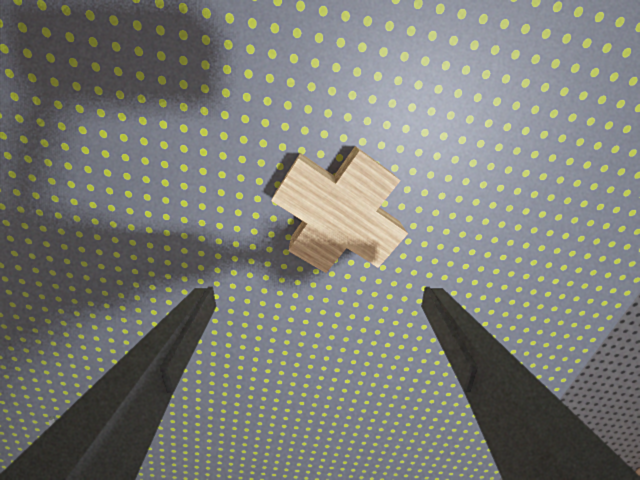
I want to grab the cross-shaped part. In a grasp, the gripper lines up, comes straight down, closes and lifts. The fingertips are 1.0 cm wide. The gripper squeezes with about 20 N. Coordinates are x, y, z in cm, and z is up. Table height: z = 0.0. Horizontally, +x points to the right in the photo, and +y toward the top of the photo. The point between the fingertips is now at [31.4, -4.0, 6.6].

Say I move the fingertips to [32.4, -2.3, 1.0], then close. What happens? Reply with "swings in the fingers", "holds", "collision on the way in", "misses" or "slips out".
holds

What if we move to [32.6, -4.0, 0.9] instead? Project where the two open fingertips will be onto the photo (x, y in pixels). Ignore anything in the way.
[265, 239] and [412, 239]
